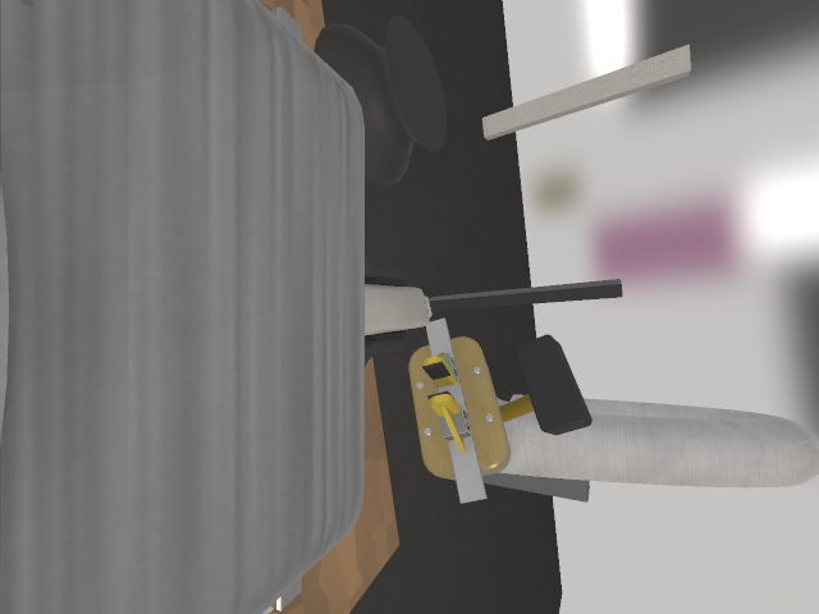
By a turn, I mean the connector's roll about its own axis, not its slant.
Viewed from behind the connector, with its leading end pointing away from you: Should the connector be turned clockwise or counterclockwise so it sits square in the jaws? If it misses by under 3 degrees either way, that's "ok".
Clockwise
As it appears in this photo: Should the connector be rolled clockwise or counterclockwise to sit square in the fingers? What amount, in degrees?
15 degrees clockwise
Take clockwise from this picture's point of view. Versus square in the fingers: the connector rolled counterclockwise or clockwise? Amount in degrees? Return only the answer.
15 degrees counterclockwise
